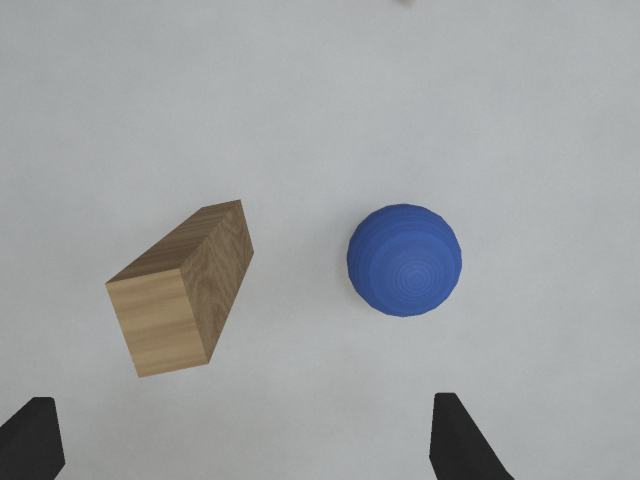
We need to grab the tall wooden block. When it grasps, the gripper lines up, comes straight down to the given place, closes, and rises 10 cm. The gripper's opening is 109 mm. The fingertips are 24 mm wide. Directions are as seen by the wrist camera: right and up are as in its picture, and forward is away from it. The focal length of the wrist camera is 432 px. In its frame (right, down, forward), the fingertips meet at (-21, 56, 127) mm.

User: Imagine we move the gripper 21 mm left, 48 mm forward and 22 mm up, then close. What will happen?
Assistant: It's held firmly, and lifts cleanly.
